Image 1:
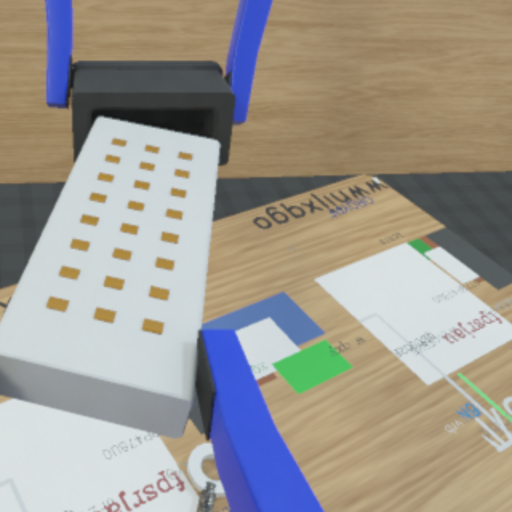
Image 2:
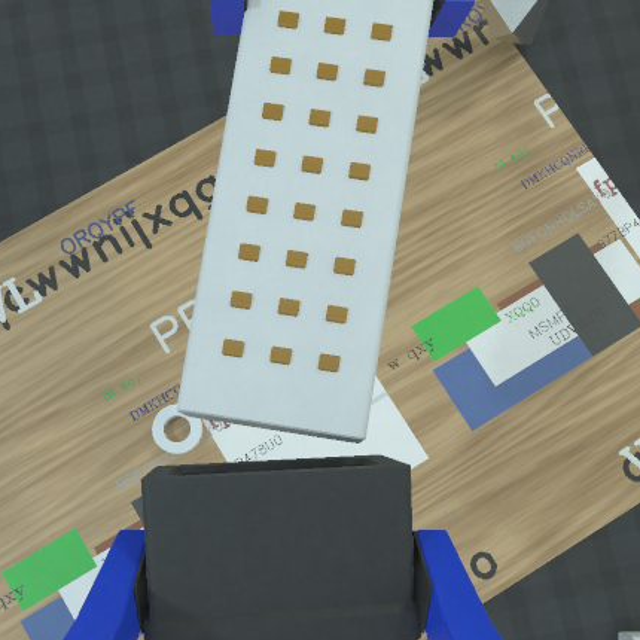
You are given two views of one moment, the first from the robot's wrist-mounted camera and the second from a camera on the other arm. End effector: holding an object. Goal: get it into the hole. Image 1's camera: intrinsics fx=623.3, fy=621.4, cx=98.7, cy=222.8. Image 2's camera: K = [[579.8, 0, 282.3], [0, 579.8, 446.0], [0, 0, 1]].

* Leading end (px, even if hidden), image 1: [154, 145]
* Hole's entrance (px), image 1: [152, 130]
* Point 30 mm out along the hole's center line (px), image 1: [160, 161]
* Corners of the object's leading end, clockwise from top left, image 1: [97, 116], [219, 141], [211, 174], [93, 149]
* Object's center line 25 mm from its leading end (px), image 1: [145, 179]
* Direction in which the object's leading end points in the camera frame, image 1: [0.20, -0.57, 0.80]
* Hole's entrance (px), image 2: [274, 465]
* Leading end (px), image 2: [271, 427]
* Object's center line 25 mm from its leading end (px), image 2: [287, 331]
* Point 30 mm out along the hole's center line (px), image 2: [268, 344]
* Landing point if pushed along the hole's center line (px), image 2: [272, 464]
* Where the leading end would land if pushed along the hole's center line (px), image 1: [152, 136]
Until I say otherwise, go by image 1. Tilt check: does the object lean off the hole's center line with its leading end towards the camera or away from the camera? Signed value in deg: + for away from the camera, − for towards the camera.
-3
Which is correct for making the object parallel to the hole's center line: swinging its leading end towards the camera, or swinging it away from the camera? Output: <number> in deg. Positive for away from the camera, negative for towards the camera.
3
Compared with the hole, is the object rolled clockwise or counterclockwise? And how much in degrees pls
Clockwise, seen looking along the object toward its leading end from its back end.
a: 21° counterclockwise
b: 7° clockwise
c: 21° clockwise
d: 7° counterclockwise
b
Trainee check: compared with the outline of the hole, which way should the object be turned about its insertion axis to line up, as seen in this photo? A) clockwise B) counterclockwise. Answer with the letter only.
B
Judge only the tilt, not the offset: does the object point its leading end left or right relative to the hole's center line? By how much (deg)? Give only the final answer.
13° right
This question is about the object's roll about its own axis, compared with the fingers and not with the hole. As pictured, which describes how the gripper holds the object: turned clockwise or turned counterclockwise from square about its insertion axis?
It's held turned clockwise from square.
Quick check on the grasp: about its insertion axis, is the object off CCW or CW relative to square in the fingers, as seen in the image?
CW
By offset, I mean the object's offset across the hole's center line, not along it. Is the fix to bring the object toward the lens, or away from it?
Toward the lens, 2.5 mm.
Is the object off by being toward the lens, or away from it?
Away from the lens, 2.5 mm.
